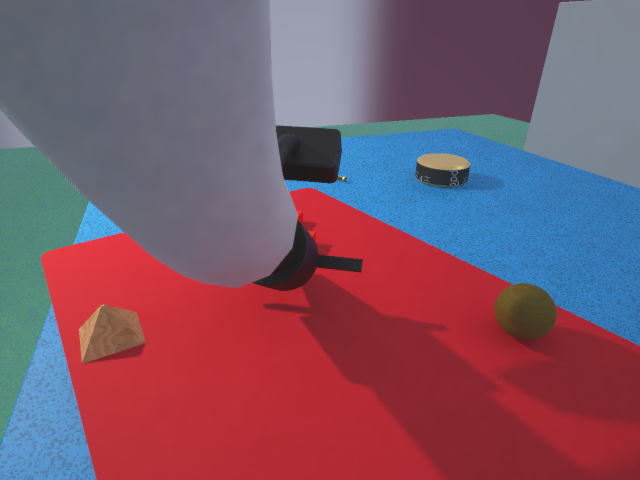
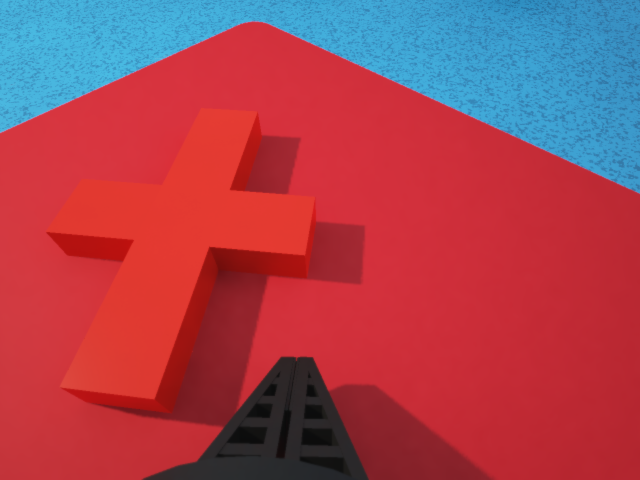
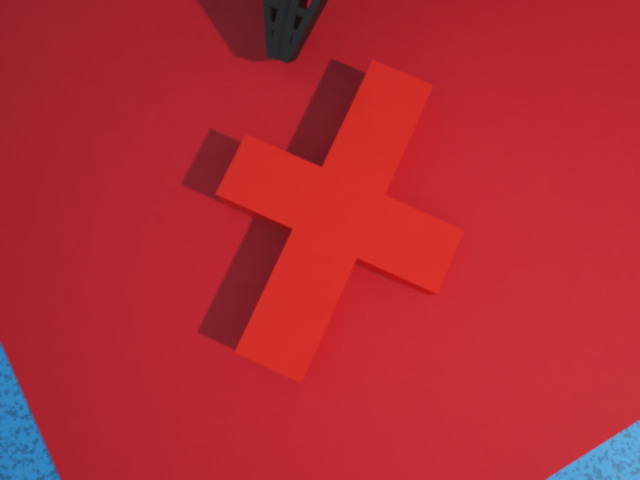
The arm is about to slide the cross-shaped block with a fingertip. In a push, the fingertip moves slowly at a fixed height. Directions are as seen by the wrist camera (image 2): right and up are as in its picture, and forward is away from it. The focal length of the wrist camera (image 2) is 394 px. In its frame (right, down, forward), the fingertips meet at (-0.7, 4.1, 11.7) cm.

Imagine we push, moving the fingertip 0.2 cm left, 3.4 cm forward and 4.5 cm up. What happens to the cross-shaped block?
It slides, and turns counterclockwise by about 15° (seen from above).
